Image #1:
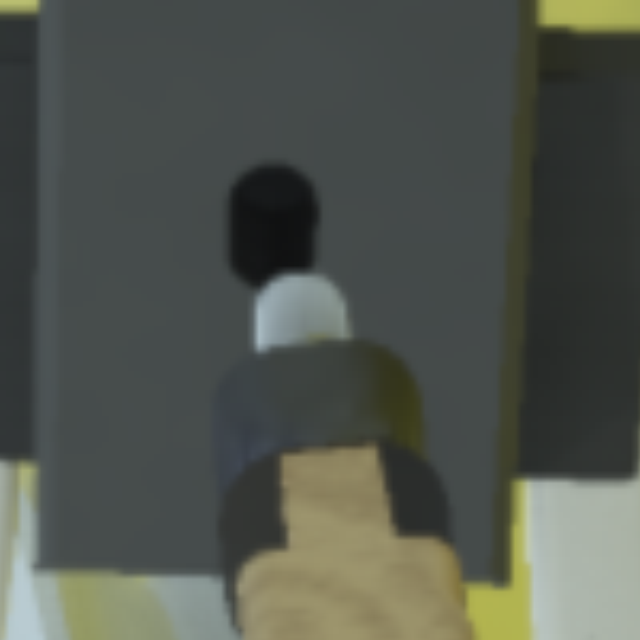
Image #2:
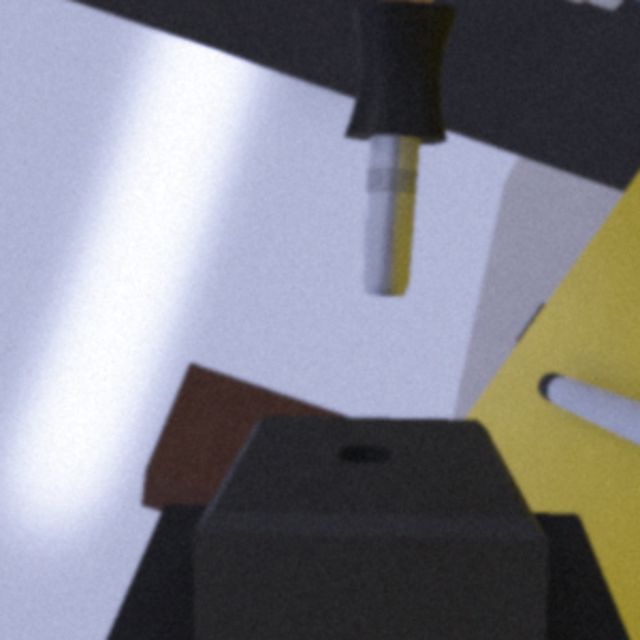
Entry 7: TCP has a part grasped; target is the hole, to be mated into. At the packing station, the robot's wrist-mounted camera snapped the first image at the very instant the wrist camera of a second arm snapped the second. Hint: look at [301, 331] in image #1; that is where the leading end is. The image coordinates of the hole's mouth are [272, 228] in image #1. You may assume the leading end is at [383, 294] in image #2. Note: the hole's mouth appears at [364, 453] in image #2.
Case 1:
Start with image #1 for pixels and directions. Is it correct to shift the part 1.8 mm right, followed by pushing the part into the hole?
Not yet. That move goes the wrong way. Swing the part's back end 3° left, pivoting on its leading end. Roll it 7° clockwise, as seen from its back end. Move the part 1.8 mm left. Then guide it straight in.

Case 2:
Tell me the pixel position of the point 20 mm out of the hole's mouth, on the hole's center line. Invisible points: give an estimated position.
[267, 346]

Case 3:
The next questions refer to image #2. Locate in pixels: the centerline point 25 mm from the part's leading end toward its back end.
[401, 52]

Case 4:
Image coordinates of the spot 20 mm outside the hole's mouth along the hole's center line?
[366, 265]

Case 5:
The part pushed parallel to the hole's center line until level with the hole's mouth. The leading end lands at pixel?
[381, 454]

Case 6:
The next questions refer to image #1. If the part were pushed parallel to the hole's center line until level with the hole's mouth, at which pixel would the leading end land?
[302, 231]
